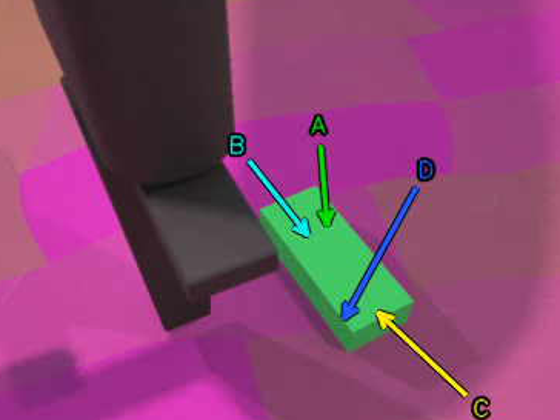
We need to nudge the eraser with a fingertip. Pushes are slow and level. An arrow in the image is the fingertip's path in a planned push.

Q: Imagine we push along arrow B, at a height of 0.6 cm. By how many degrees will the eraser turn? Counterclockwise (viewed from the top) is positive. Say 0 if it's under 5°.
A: 0
